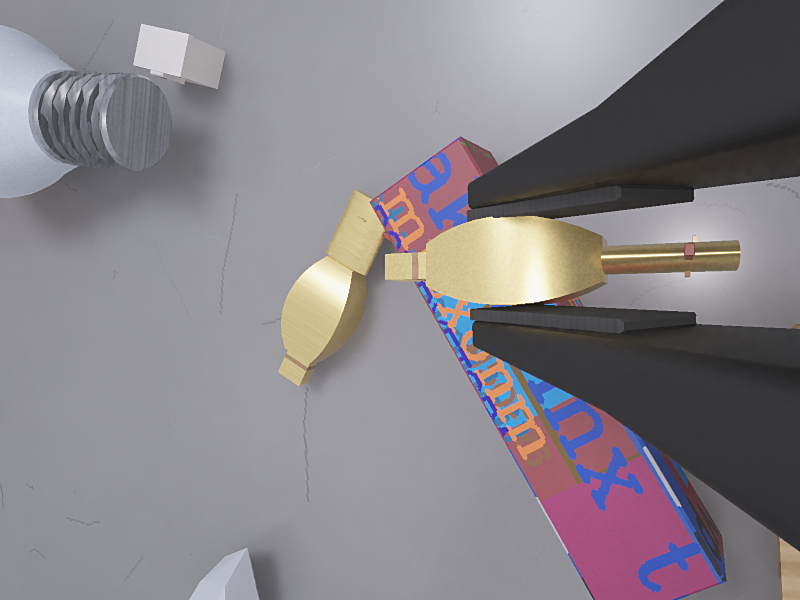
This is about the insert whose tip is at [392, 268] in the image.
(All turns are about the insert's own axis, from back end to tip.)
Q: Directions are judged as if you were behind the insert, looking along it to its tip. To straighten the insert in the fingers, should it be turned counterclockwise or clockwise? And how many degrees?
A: 4 degrees counterclockwise
